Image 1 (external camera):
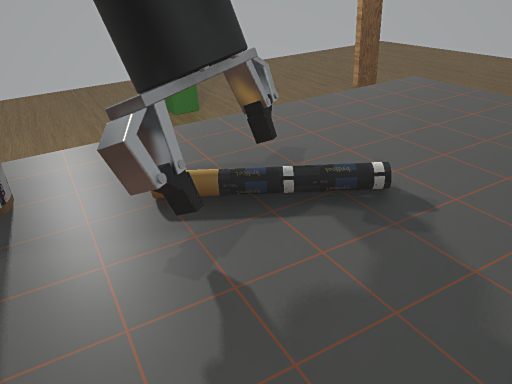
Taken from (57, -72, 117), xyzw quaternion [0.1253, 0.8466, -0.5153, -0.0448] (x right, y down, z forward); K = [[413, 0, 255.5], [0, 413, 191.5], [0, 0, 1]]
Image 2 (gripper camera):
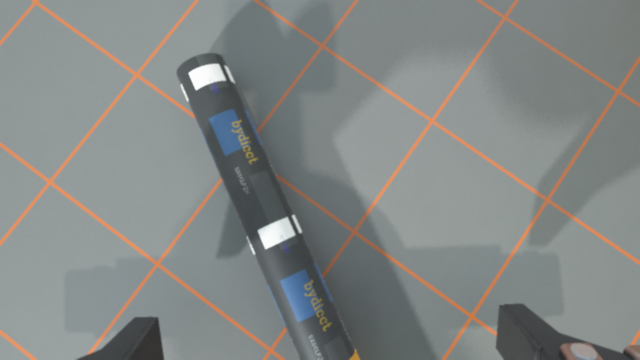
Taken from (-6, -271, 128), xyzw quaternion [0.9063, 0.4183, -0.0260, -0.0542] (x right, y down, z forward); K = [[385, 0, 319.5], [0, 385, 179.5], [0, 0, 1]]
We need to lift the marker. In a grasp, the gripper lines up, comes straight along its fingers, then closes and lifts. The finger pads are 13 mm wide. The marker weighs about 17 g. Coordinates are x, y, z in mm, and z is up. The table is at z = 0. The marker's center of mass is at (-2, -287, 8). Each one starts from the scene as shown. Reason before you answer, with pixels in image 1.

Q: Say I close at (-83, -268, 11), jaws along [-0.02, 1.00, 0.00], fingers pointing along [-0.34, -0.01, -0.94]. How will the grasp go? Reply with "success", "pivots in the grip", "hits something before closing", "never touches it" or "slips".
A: Open fingertips: (367, 141) and (460, 201)
Their height above the table: 11 mm
Way in: clear.
Between the pads: nothing. They close 3 mm to the side of it.
Answer: never touches it

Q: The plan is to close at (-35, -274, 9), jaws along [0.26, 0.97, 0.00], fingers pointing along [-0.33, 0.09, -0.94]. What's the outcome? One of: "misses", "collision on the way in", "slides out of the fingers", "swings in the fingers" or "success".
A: Open fingertips: (344, 220) and (319, 149)
Their height above the table: 9 mm
Way in: clear.
The fingers overlap it by 10 mm from their tips.
Width at the pads: 15 mm
Once gripped, the pads press on it about 5° from head-on.
Weight: about 17 g
Center of mass: (269, 180)
The pads can hold that.
Answer: success

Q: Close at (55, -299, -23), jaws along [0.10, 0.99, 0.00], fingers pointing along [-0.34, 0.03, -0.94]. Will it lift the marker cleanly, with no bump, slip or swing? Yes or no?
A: Open fingertips: (179, 197) and (178, 276)
Their height above the table: -23 mm
Way in: a finger hits the table at (140, 252).
Answer: No
